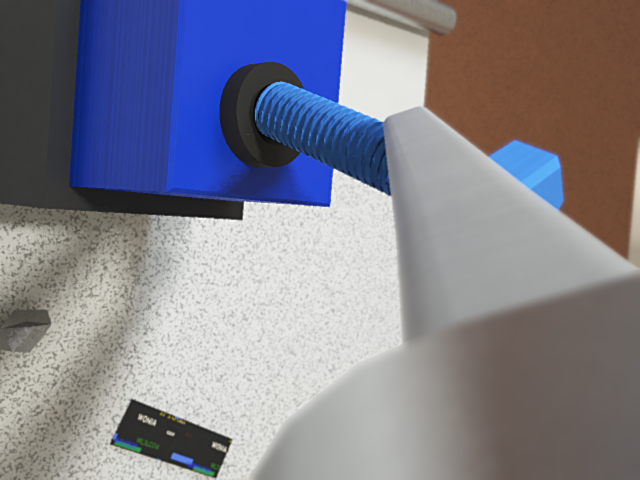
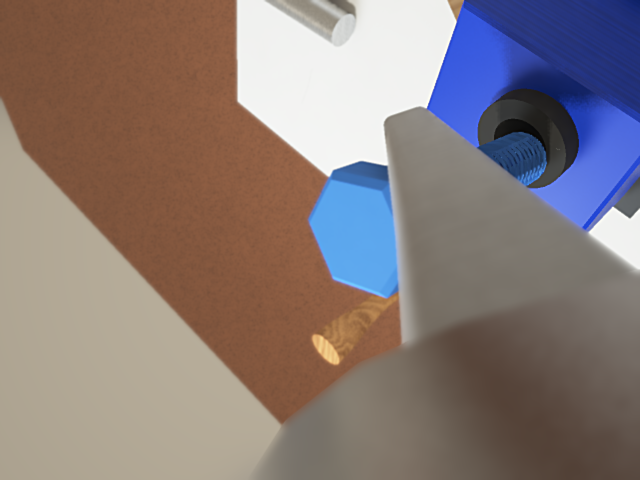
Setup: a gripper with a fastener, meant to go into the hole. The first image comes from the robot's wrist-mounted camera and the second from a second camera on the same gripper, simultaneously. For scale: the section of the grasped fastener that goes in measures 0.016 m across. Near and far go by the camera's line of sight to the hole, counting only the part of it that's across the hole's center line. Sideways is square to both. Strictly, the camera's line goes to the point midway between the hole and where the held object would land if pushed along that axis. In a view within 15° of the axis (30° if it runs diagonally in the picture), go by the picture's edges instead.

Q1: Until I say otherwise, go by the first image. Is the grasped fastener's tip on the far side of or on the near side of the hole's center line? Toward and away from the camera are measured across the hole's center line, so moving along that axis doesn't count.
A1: near side

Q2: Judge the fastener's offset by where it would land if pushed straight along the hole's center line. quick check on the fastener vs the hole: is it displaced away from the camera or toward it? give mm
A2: toward the camera, 2.7 mm

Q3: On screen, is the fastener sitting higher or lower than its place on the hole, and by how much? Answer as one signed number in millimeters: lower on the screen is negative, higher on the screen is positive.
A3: +1.7 mm

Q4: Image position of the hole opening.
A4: [275, 115]

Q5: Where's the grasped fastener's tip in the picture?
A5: [274, 108]

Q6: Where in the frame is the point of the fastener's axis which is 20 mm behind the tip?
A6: [326, 131]

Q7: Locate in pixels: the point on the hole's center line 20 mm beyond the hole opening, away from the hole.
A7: [329, 111]

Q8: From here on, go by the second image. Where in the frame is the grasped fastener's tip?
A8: [521, 158]

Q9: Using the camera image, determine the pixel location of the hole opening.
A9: [519, 145]

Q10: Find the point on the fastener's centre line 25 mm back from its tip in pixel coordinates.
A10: [481, 177]

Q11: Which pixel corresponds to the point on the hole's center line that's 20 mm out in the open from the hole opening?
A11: [479, 178]

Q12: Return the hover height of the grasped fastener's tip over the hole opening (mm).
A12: 2.6

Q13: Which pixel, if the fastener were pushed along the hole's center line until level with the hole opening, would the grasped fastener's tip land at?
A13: [526, 153]

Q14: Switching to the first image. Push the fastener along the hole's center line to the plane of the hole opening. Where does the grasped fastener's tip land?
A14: [268, 109]

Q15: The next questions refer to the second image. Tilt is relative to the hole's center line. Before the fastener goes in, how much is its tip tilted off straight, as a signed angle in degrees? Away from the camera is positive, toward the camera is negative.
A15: +19°

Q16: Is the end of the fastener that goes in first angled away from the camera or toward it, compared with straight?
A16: away

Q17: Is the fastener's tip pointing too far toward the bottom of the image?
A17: Yes

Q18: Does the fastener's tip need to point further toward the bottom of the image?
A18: No
